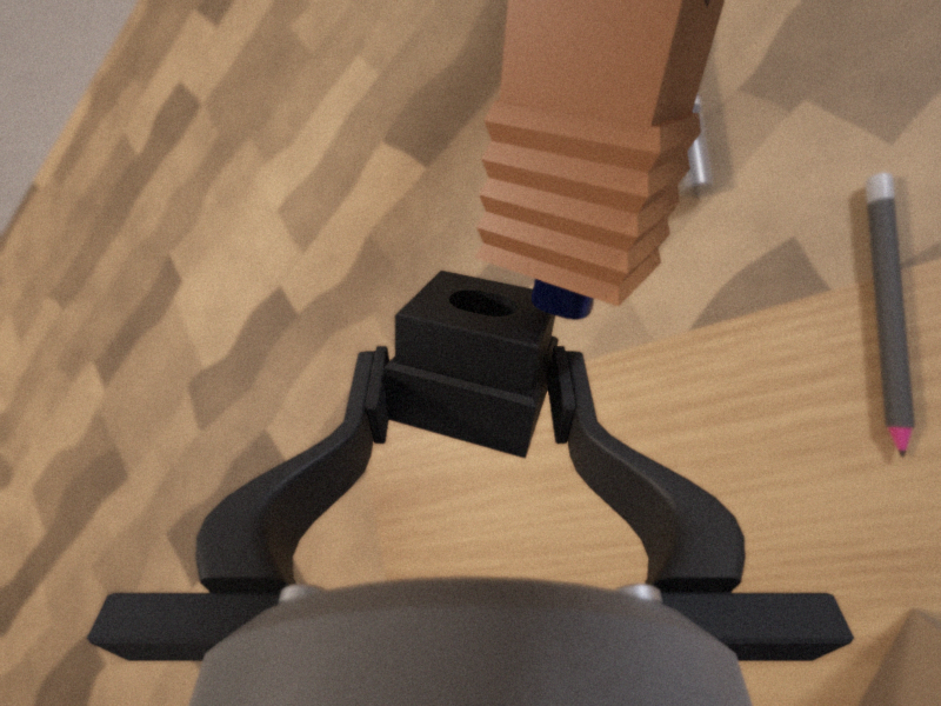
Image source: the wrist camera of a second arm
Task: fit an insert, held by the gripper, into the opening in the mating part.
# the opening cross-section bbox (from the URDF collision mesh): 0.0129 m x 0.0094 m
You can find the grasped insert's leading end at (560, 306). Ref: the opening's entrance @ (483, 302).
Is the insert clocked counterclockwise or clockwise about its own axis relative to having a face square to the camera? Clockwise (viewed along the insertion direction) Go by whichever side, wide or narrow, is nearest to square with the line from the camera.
clockwise
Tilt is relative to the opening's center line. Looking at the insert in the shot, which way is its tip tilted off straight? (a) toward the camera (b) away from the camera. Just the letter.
b
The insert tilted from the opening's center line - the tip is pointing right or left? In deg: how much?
right, 1°
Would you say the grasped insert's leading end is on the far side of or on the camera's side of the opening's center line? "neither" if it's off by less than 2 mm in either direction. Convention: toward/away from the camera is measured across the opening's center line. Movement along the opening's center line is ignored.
neither
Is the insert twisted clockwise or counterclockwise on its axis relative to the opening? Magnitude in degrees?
clockwise, 17°
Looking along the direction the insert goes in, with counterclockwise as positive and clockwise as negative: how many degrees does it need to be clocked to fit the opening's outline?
17°
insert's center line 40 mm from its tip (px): (610, 45)
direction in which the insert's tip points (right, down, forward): [-0.06, 0.82, 0.57]
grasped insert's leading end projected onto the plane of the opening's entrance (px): (559, 313)
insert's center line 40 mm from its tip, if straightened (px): (613, 45)
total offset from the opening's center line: 14.1 mm
